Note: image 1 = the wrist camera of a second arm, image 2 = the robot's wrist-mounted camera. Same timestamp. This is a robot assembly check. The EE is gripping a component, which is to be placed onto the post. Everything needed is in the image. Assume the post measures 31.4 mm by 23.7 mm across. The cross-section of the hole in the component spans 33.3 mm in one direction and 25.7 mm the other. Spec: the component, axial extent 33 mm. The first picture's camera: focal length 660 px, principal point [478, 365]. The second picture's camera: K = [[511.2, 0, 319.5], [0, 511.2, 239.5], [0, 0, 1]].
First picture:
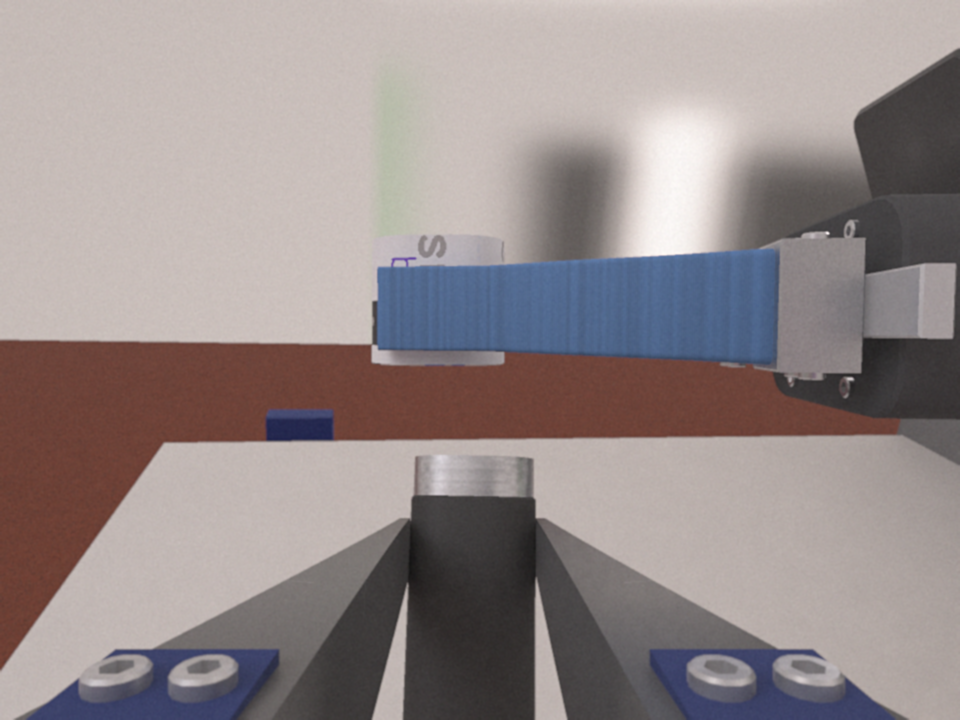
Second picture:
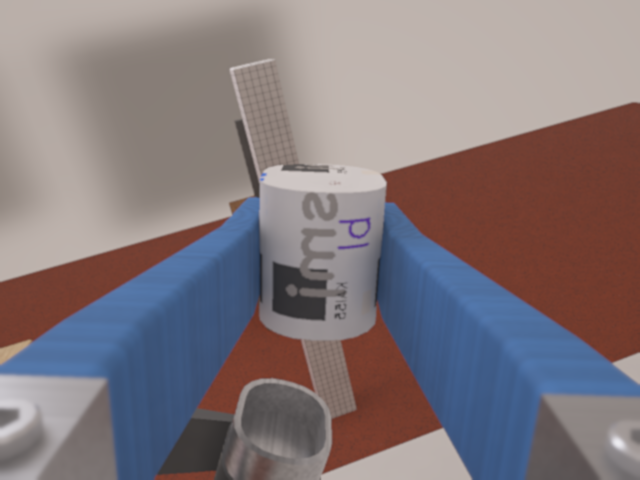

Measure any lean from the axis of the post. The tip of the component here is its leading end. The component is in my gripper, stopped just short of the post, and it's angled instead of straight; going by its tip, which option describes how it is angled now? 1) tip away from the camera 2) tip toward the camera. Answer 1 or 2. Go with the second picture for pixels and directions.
1
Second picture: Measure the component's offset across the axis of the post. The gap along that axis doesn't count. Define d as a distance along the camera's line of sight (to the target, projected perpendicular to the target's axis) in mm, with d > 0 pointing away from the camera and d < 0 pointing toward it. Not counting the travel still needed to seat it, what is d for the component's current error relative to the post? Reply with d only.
11
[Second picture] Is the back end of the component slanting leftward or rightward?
It slants leftward.
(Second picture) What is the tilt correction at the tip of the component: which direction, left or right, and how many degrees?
Left, 14°
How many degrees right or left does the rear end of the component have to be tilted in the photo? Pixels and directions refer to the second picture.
14° right.
